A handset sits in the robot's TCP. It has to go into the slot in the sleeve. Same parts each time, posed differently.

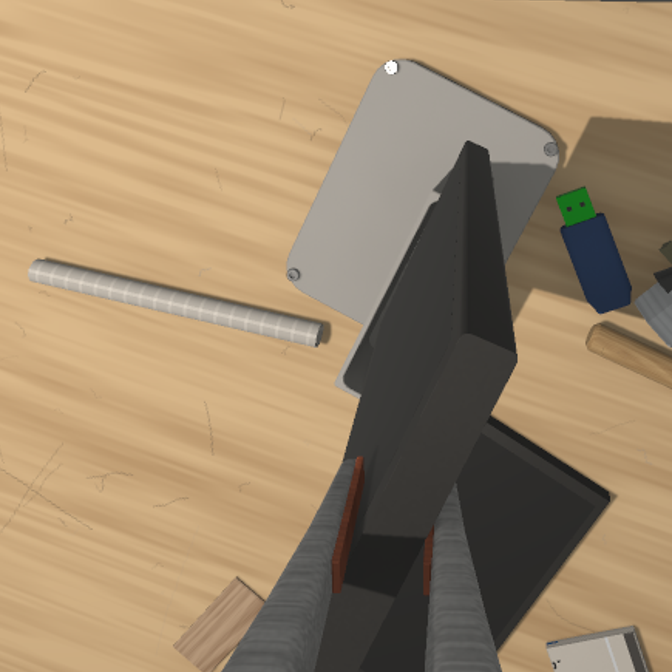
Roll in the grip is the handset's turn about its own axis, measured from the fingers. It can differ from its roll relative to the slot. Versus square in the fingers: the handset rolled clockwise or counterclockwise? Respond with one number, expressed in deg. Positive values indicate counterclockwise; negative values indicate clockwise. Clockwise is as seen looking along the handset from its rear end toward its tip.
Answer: -24

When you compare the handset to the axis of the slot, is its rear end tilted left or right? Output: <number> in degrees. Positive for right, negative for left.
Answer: 6

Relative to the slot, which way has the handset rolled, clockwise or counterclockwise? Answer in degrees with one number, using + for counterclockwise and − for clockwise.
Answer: 2

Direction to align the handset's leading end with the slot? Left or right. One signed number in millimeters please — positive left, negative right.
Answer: 10.0

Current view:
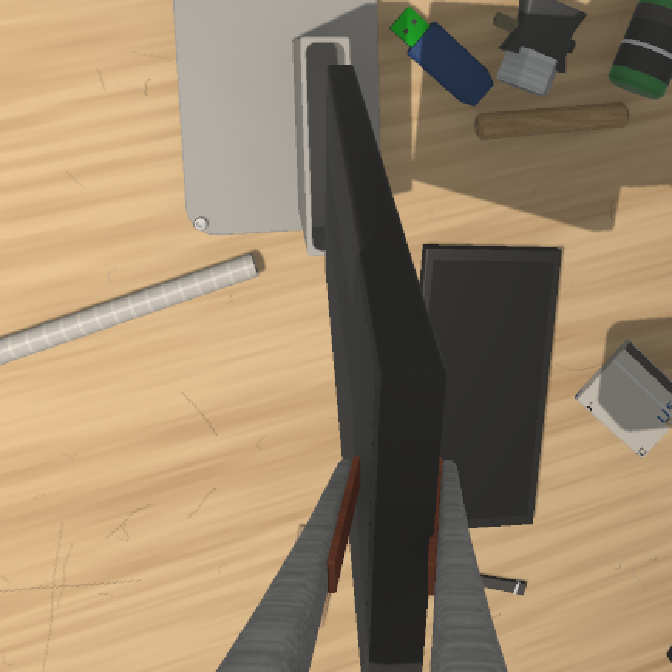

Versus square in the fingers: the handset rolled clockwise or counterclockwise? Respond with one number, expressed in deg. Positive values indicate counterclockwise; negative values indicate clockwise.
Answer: -4

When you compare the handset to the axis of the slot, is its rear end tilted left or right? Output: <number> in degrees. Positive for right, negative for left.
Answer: -2

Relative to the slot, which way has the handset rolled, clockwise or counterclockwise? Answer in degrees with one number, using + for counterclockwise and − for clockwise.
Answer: -1

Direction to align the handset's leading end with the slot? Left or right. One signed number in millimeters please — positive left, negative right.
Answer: 0.4

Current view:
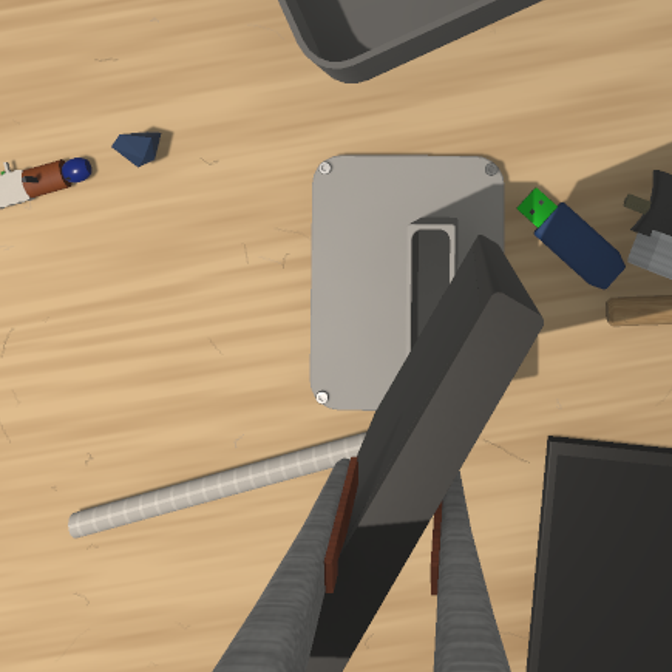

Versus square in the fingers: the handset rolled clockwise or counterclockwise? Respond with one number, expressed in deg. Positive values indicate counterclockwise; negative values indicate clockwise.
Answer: -30

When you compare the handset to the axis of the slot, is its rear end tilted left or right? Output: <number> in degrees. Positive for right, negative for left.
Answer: 0

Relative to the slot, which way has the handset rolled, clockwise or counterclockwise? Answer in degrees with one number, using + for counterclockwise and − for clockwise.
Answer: -30

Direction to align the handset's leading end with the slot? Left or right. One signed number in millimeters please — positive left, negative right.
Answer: 2.8

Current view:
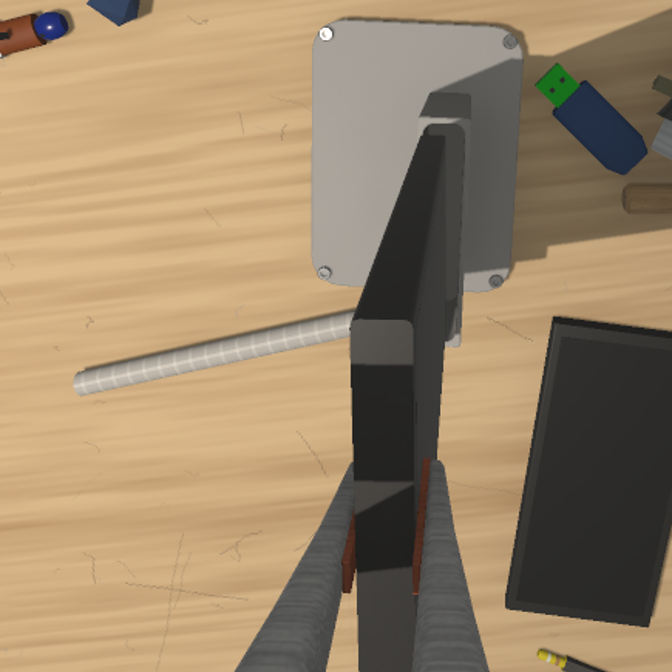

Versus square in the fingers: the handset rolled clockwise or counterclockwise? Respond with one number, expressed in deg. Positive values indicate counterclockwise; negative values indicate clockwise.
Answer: 0

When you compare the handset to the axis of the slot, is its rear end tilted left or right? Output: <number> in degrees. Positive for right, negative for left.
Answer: 0

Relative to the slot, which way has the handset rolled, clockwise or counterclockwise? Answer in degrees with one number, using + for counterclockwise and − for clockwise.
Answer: 2

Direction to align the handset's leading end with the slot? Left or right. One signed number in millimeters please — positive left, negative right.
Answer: -1.9

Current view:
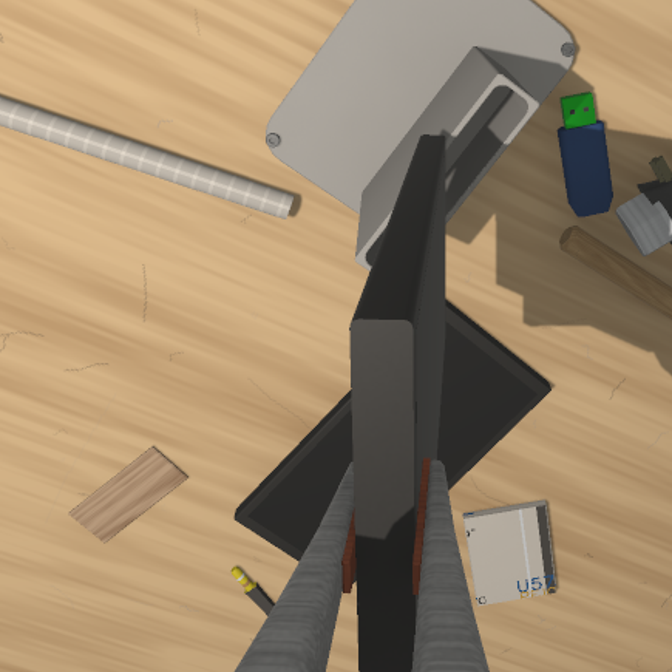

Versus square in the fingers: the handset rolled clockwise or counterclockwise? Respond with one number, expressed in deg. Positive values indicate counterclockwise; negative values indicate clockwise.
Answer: 0

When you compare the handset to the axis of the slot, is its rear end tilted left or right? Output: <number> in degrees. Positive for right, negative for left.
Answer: -5

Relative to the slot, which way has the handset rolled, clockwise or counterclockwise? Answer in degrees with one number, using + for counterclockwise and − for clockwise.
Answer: 37

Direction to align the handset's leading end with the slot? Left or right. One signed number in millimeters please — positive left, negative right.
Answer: -6.8

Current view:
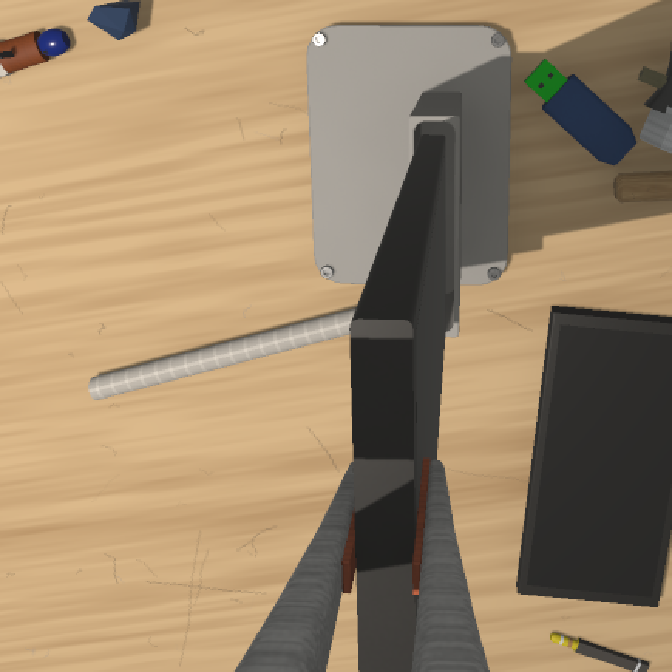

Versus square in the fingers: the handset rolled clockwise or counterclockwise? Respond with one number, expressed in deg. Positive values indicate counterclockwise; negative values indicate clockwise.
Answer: 0

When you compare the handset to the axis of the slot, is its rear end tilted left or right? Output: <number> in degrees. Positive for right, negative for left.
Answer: 0

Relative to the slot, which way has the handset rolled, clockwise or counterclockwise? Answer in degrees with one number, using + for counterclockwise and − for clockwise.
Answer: 0

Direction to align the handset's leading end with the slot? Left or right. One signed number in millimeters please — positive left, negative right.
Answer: 0.0

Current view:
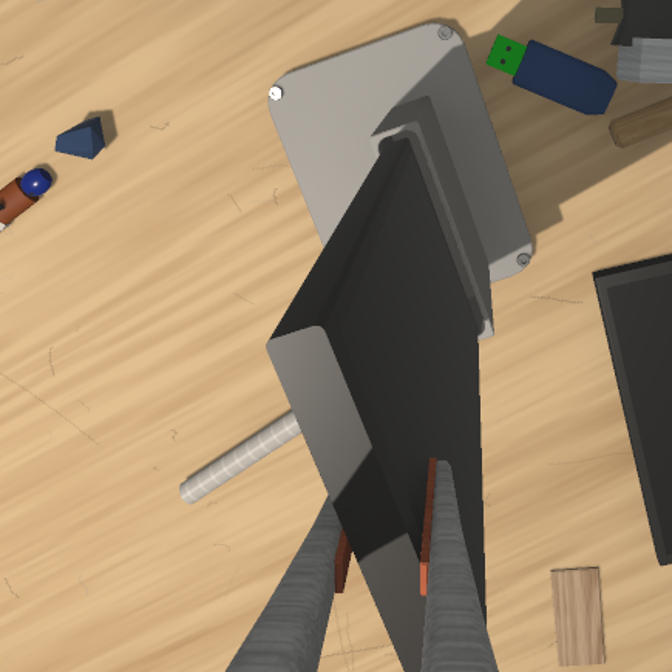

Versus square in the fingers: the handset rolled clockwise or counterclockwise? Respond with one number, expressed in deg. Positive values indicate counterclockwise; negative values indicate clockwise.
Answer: 19

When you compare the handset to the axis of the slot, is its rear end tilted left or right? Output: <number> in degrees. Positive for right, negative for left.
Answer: 0

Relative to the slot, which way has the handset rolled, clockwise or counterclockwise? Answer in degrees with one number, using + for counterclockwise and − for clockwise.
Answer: 0

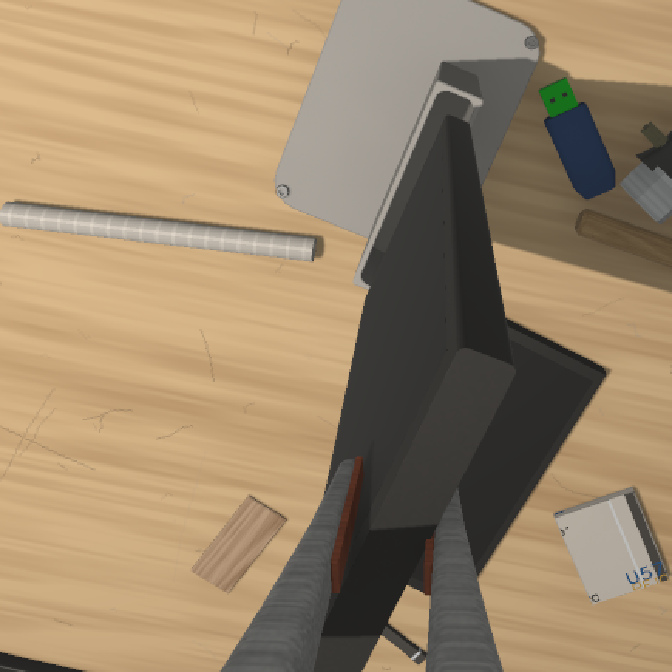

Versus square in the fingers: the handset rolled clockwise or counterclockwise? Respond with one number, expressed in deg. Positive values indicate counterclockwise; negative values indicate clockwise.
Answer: -24

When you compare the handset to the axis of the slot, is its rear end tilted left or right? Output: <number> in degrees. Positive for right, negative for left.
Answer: 2

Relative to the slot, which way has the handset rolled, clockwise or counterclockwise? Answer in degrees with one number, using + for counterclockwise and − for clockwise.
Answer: -1

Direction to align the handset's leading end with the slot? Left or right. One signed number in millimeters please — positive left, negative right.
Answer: 1.2
